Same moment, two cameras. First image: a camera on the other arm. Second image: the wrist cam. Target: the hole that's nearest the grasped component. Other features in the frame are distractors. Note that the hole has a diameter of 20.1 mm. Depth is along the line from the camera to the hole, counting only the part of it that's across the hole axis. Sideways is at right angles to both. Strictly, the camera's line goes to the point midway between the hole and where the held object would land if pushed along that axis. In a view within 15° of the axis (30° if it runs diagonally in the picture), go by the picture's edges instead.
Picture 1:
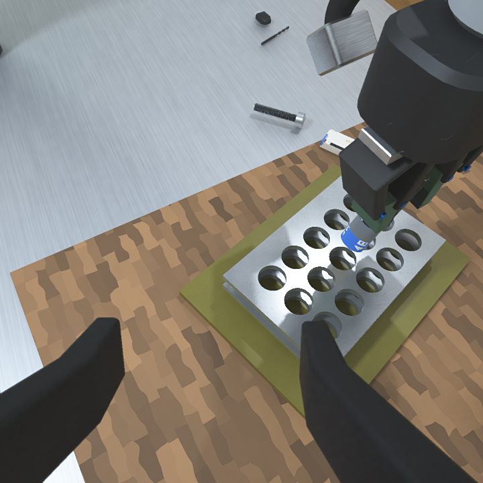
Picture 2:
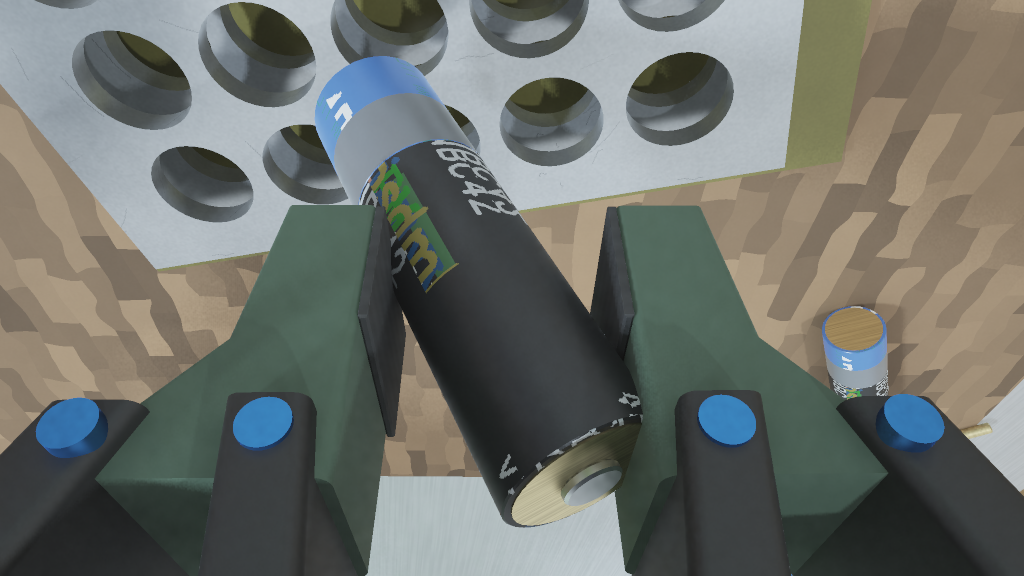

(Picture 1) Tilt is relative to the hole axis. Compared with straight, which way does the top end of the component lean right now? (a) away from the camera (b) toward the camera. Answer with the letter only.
a
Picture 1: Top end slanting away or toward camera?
away
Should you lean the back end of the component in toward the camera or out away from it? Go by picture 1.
toward
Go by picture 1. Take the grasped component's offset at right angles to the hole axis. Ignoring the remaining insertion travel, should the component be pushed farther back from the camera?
Yes.
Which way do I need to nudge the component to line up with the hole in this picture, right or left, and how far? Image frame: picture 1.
Left, 1.0 mm
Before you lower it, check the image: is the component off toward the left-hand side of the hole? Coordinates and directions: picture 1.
No
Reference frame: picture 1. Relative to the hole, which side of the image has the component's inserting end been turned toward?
Left
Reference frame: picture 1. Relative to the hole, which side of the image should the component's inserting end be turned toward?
Right
